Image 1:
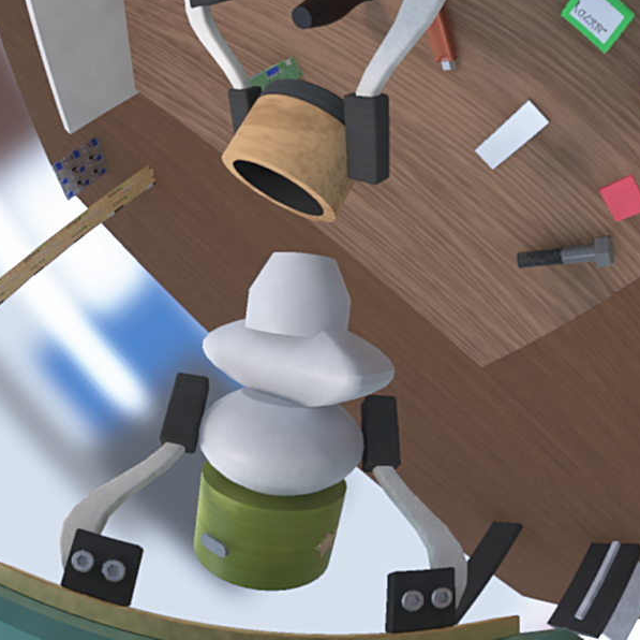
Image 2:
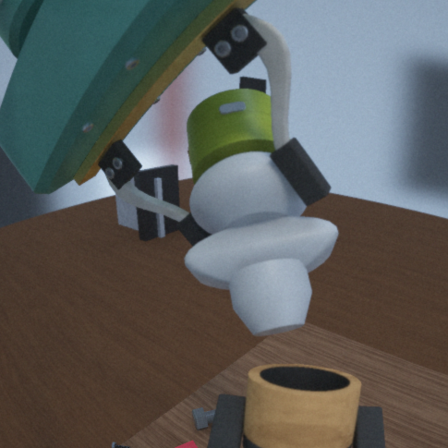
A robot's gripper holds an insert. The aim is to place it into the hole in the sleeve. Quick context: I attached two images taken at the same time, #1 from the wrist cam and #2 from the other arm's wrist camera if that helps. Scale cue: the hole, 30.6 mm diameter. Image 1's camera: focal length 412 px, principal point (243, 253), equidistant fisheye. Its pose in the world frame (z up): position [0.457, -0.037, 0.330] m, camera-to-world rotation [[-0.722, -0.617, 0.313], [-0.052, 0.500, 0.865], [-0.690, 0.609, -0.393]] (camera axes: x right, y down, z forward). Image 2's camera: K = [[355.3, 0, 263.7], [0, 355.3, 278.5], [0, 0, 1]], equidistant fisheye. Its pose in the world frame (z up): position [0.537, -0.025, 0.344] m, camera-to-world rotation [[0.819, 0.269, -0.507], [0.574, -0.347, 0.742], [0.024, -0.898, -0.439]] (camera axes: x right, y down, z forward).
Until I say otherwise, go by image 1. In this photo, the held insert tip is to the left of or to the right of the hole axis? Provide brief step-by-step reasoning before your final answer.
Leading end at (304, 257), hole at (277, 188)
Gap along the axis ≈ 13.3 mm
Pushed straight in, it lands at (325, 218)
Its miss has a component of 56.2 px to the right
Scale that way ≈ 3.37 px/mm
Offset = 56.2 / 3.37 = 16.7 mm
Answer: Right
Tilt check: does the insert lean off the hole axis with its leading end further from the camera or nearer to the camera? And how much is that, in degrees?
Further, 1°
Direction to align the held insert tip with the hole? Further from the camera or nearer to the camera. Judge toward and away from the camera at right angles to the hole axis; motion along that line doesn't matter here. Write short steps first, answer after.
Image 1: leading end at (304, 257), hole at (277, 188)
Image 2: leading end at (278, 330), hole at (304, 377)
Let g be the gap along the axis, d the offset away from image 1's camera, and s the offset to the right in image 1
s ≈ 16.6 mm
In image 1 it looks 13.4 mm out along the axis: 0.97 g + 0.24 d - 0.02 s = 13.4
In image 2 it looks -11.3 mm across the axis (right is positive): 0.6 d - 0.8 s = -11.3
Solving: g = 13.3 mm, d = 3.3 mm
Answer: Nearer
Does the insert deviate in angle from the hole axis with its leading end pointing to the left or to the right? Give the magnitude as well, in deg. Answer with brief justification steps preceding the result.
Leading end at (304, 257)
50 mm back along its center line: (283, 422)
If it were straight, that would be at (220, 402)
The difference has a component of 63.9 px to the right
At about 3.3 px/mm, that's 63.9 / 3.3 = 19.4 mm
Its tail end leans asin(19.4 / 50) = 23° that way, so its leading end points to the left
Answer: Left, 23°
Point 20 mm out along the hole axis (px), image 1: (243, 247)
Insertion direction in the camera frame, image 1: [0.50, -0.87, 0.07]
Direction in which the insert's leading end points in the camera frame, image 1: [0.12, -0.99, 0.10]
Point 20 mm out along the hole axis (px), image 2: (311, 318)
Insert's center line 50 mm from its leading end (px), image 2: (252, 209)
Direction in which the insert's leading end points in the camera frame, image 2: [0.20, 0.94, -0.27]
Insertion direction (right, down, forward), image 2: [-0.09, 1.00, 0.00]
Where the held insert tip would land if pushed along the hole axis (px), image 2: (275, 365)
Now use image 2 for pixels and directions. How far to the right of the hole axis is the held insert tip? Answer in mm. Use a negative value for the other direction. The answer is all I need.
-10.7
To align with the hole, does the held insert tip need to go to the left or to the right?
Right
